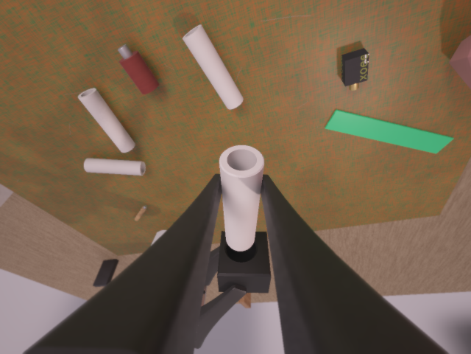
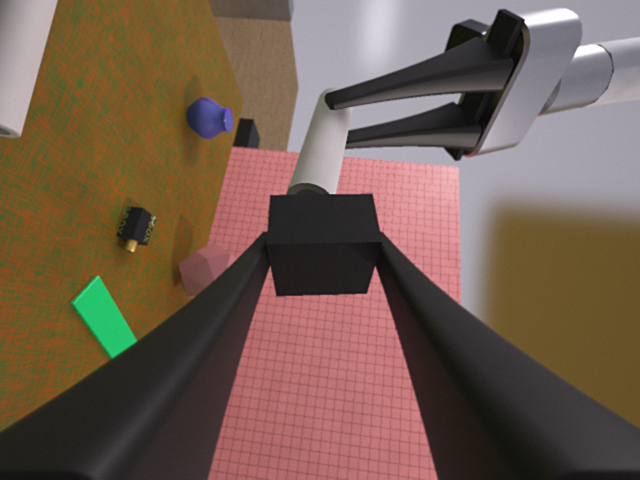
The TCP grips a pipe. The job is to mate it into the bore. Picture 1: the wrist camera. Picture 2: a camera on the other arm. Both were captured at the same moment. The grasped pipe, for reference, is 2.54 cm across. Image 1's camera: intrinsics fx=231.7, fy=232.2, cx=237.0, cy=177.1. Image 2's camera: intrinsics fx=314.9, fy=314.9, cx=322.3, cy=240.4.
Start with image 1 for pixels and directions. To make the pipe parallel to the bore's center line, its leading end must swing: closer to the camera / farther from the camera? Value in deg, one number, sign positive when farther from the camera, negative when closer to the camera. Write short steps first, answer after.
If it were straight, the pipe would be seen about 38° from end-on
It's seen about 26° from end-on
Its back end leans 38 - 26 = 12° closer to the camera, so its leading end points farther from the camera
Answer: -12
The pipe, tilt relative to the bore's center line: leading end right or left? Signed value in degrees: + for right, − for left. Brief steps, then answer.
Leading end at (240, 237)
50 mm back along its center line: (240, 206)
If it were straight, that would be at (240, 195)
The difference has a component of 0.4 px right
At about 1.36 px/mm, that's 0.4 / 1.36 = 0.3 mm
Its back end leans asin(0.3 / 50) = 0° that way
Answer: 0
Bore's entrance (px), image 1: (241, 247)
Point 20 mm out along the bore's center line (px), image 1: (241, 233)
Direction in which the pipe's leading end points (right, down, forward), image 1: [0.00, 0.64, 0.77]
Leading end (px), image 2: (309, 201)
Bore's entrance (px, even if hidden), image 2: (313, 220)
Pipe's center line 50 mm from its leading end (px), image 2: (324, 144)
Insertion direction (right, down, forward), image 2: [0.05, 0.80, -0.60]
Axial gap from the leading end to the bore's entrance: 12.2 mm
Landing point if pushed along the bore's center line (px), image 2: (310, 218)
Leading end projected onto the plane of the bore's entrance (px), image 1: (240, 245)
